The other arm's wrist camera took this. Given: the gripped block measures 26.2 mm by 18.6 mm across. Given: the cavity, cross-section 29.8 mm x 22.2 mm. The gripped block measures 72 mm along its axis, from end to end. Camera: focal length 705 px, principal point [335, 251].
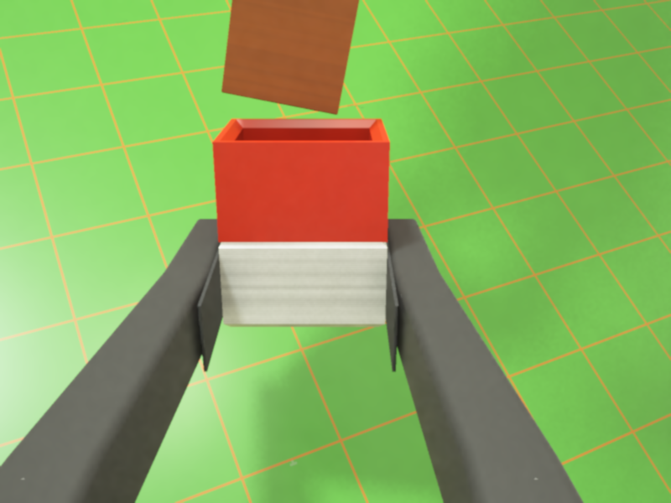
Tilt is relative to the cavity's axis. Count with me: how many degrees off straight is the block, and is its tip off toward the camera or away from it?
6 degrees, away from the camera.

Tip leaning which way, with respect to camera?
Away from the camera.

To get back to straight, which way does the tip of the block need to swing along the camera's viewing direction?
Toward the camera

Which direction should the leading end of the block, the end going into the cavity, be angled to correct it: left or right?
right

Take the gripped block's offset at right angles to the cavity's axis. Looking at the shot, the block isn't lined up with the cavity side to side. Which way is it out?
Left

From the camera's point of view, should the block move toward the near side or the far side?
Toward the near side.

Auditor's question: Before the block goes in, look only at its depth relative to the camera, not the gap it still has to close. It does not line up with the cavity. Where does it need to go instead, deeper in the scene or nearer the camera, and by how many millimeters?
Nearer the camera, 12.9 mm
